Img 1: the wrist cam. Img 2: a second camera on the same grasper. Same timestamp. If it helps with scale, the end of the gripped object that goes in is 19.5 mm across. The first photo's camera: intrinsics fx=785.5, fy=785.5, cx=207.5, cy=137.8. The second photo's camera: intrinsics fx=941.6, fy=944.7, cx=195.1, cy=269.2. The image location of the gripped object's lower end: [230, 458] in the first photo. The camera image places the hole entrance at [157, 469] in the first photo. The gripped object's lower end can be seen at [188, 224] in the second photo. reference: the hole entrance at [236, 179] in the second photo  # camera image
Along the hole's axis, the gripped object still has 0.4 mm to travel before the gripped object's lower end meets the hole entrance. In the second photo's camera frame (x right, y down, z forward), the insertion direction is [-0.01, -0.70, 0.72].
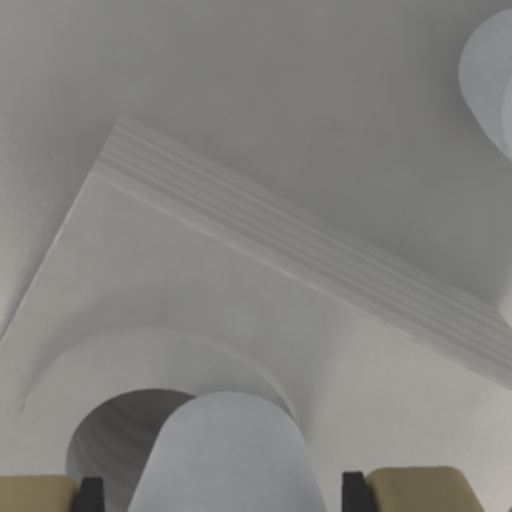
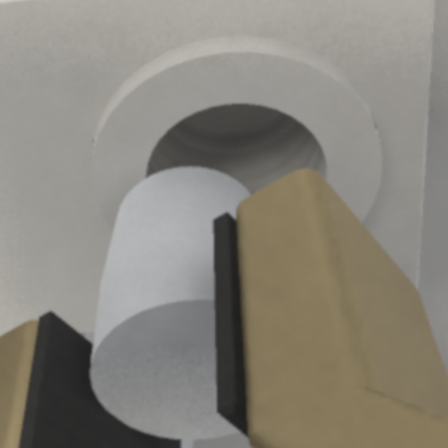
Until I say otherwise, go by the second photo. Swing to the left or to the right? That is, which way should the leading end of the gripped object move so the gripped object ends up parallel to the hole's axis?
Right
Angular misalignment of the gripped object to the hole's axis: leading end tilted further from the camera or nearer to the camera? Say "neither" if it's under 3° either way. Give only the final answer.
neither
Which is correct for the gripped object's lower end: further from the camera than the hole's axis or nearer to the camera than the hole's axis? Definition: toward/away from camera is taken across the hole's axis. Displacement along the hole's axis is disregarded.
Further
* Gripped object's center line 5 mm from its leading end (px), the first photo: [229, 490]
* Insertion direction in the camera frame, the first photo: [0.02, -0.26, 0.97]
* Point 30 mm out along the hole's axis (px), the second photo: [251, 392]
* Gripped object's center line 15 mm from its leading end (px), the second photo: [193, 317]
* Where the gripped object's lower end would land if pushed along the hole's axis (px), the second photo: [188, 221]
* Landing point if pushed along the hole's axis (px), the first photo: [230, 455]
